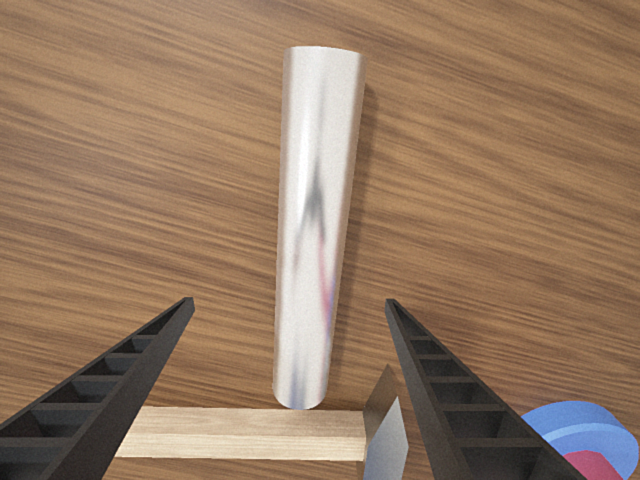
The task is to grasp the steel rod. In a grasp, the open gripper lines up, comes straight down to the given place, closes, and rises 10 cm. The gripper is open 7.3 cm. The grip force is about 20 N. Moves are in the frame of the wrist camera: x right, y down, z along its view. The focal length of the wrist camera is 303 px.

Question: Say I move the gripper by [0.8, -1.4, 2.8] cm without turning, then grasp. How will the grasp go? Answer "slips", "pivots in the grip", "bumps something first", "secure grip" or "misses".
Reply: slips
